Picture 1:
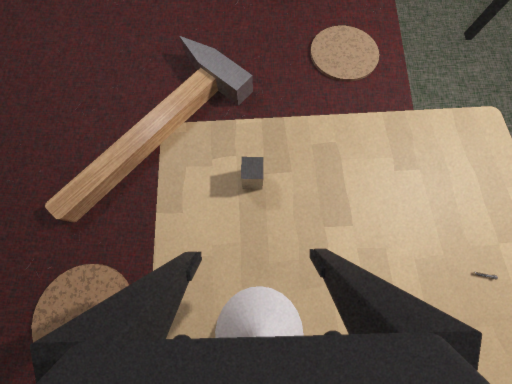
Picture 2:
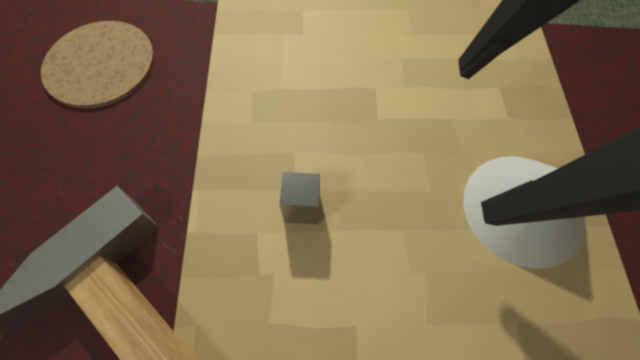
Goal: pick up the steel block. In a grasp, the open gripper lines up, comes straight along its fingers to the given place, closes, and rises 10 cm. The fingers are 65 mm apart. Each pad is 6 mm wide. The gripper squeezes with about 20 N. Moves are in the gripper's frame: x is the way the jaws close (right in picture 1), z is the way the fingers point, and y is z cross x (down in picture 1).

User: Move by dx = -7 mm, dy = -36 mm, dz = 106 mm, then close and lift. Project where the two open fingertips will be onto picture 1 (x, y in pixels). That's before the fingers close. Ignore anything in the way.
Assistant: (215, 179) and (278, 178)

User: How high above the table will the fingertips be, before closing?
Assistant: 12 mm

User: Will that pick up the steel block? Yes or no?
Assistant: Yes

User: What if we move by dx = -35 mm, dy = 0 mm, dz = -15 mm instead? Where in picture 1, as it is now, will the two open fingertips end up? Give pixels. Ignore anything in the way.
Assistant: (129, 268) and (250, 265)

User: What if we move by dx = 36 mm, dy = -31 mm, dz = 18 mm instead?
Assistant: (260, 198) and (358, 195)

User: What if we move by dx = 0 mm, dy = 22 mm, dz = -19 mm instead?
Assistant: (196, 309) and (317, 306)

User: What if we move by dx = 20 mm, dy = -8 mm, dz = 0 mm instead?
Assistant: (234, 242) and (342, 239)
